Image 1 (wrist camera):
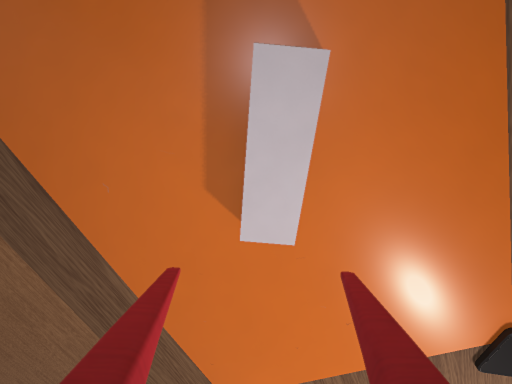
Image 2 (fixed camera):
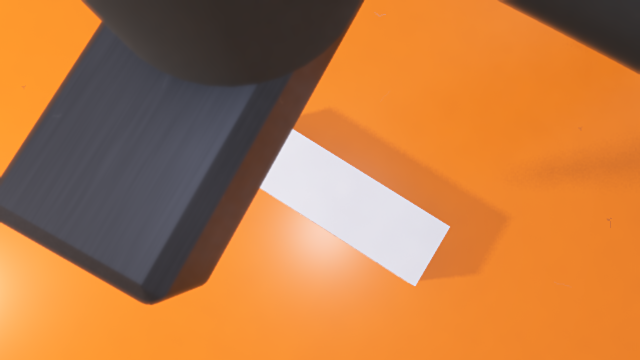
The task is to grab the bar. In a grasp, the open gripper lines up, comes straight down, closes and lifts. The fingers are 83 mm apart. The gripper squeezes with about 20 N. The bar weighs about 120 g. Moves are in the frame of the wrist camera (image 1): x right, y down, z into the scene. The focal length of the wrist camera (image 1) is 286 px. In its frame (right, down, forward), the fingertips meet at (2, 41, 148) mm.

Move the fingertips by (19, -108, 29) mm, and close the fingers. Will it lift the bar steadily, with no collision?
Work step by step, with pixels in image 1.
Open fingertips: (222, 84) and (356, 86)
Their height above the table: 11 mm
Way in: clear.
The fingers overlap it by 14 mm from their tips.
Width at the pads: 41 mm
Once gripped, the pads press on it about 5° from head-on.
Weight: about 120 g
Center of mass: (276, 154), 45 mm horizontally from the middle of where it's gripped
The pads can hold that.
Answer: Yes.

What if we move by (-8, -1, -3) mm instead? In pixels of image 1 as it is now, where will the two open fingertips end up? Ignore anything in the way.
(163, 270) and (326, 274)

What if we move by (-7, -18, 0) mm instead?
(166, 234) and (326, 238)
